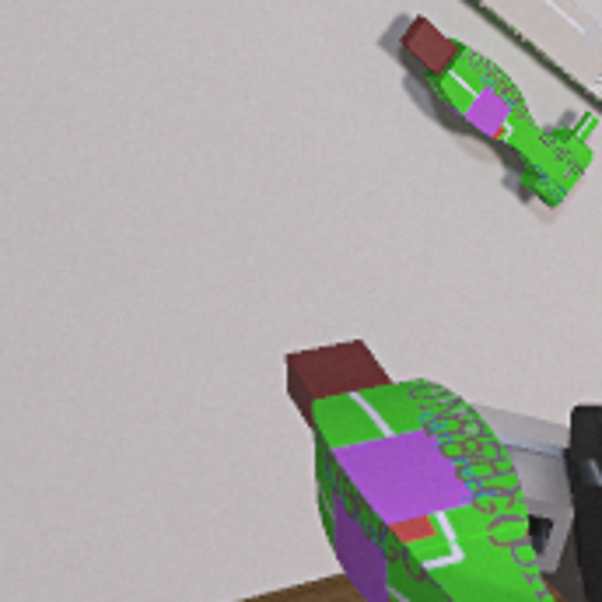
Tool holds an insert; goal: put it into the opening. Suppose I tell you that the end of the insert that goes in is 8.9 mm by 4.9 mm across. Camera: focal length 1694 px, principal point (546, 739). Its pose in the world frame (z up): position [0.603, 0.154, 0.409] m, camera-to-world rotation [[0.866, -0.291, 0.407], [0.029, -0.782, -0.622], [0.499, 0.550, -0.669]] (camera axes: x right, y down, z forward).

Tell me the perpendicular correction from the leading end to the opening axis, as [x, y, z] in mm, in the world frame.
[18.5, -26.1, 12.1]
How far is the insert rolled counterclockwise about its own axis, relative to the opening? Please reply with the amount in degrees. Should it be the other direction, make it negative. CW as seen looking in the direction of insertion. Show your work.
Across its leading end, its midline runs from (287, 372) to (359, 357)
Matched to the opening, that would run from (288, 363) to (358, 366)
So it's rolled about 15° counterclockwise
Answer: 15
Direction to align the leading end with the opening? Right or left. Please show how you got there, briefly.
Leading end at (323, 364), opening at (514, 529)
Gap along the axis ≈ 12.0 mm
Pushed straight in, it lands at (329, 327)
Its miss has a component of 187.5 px left
Scale that way ≈ 8.27 px/mm
Offset = 187.5 / 8.27 = 22.7 mm
Answer: Right
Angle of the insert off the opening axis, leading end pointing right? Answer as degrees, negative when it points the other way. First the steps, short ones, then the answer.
Leading end at (323, 364)
30 mm back along its center line: (430, 520)
If it were straight, that would be at (306, 479)
The difference has a component of 122.7 px right
At about 10.26 px/mm, that's 122.7 / 10.26 = 12.0 mm
Its back end leans asin(12.0 / 30) = 24° that way, so its leading end points left
Answer: -24
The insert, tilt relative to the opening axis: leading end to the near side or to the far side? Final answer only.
Near side
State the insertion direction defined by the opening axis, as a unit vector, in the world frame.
[0.45, -0.09, -0.89]
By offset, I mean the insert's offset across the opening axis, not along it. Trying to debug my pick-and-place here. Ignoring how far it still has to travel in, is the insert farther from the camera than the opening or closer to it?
Closer
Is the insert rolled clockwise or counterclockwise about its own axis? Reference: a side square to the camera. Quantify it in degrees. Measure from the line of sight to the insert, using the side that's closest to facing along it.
28° clockwise
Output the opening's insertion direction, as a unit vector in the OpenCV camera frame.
[-0.05, -0.55, 0.83]
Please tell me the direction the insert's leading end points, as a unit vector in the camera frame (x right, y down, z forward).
[-0.44, -0.65, 0.62]
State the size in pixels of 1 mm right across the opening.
7.9
